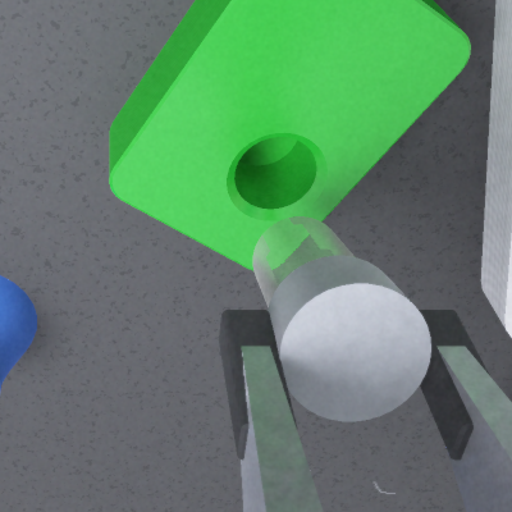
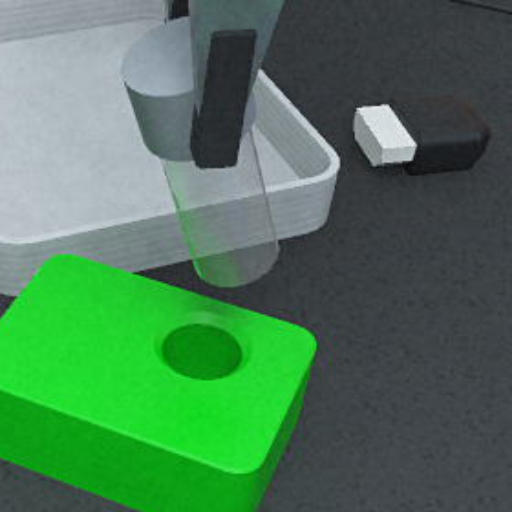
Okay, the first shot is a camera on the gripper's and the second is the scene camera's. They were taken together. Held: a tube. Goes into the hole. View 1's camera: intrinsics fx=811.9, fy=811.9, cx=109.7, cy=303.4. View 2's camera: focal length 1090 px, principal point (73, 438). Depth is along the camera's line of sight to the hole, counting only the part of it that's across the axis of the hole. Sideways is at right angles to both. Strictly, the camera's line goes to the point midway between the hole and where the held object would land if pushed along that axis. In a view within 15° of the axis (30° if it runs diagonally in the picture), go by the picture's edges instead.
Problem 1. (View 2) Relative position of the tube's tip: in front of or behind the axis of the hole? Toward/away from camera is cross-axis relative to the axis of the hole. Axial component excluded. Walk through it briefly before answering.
View 2: tip at (236, 258), hole at (202, 345)
View 1: tip at (296, 258), hole at (276, 178)
Let g be the gap along the axis, d the offset away from view 2's camera, and s the offset to the right in view 2
s ≈ 4.4 mm
In view 2 it looks 19.0 mm out along the axis: 0.73 g + 0.68 d - 0.01 s = 19.0
In view 1 it looks -1.2 mm across the axis (right is positive): 0.77 d - 0.64 s = -1.2
Solving: g = 24.1 mm, d = 2.1 mm
=> behind
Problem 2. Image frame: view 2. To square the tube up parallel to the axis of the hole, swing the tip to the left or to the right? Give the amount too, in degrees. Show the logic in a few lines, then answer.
Tip at (236, 258)
50 mm back along its center line: (182, 62)
If it were straight, that would be at (274, 35)
The difference has a component of 86.2 px to the left
At about 5.7 px/mm, that's 86.2 / 5.7 = 15.1 mm
Its tail end leans asin(15.1 / 50) = 18° that way, so its tip points to the right
=> 18° left
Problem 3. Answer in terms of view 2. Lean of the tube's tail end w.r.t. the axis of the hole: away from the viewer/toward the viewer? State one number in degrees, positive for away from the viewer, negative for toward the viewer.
-9
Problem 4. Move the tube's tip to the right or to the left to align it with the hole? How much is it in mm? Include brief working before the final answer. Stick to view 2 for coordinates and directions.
Tip at (236, 258), hole at (202, 345)
Gap along the axis ≈ 24.1 mm
Pushed straight in, it lands at (222, 341)
Its miss has a component of 19.3 px to the right
Scale that way ≈ 4.43 px/mm
Offset = 19.3 / 4.43 = 4.4 mm
=> 4.4 mm left
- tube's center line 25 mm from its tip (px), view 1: (319, 296)
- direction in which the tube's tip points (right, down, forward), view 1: [0.05, -0.32, 0.95]
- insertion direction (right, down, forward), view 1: [0.00, -0.62, 0.78]
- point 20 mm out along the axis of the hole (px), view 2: (212, 276)
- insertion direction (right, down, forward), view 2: [-0.02, 0.66, 0.75]
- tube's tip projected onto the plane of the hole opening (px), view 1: (277, 197)
